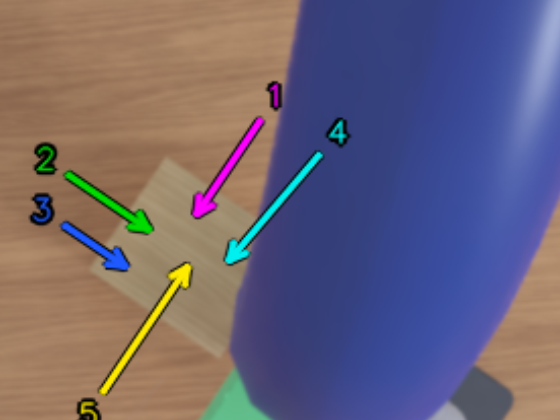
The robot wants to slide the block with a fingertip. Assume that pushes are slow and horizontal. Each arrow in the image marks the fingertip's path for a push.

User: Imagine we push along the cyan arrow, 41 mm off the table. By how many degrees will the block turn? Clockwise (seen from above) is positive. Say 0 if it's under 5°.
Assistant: 14
